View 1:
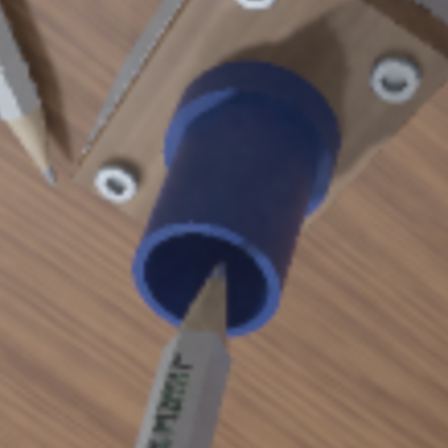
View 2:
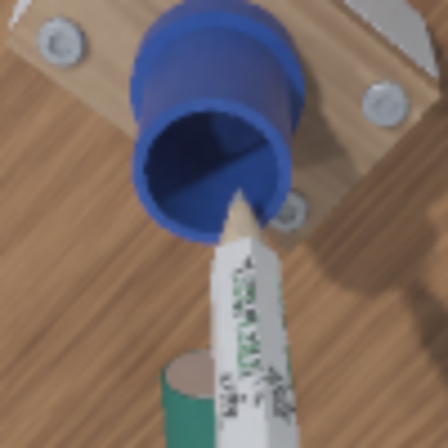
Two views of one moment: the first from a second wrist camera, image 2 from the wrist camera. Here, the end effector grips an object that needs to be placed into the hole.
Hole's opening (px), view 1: [205, 283]
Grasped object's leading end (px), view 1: [221, 265]
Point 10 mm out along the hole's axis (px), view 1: [185, 341]
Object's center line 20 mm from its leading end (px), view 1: [190, 380]
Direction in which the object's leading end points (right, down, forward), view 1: [0.22, -0.76, 0.61]
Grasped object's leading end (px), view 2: [239, 193]
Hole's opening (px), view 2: [211, 173]
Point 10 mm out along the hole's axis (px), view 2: [209, 212]
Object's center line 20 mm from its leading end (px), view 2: [246, 289]
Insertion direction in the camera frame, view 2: [-0.01, -0.57, 0.82]
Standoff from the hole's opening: 0 mm
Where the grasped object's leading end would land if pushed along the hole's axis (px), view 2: [239, 192]
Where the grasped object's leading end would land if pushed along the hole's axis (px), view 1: [221, 264]
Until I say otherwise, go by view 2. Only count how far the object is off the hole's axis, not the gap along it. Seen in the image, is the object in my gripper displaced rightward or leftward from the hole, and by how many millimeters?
Rightward, 3 mm
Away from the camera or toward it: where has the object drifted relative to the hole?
Away from it
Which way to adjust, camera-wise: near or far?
Near.
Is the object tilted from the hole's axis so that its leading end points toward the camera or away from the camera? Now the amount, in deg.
4° toward
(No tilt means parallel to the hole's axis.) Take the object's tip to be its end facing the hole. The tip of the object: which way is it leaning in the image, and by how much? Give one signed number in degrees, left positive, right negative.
3°
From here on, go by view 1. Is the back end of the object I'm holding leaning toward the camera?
Yes.
